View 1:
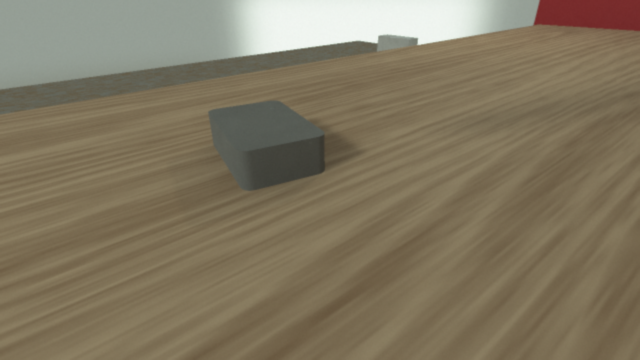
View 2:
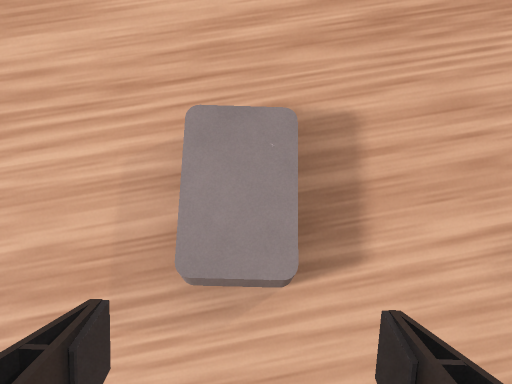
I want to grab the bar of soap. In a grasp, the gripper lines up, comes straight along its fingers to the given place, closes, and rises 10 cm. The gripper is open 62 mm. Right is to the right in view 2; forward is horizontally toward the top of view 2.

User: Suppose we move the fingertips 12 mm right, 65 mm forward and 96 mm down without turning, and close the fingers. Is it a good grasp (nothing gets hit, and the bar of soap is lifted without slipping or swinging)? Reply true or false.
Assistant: false
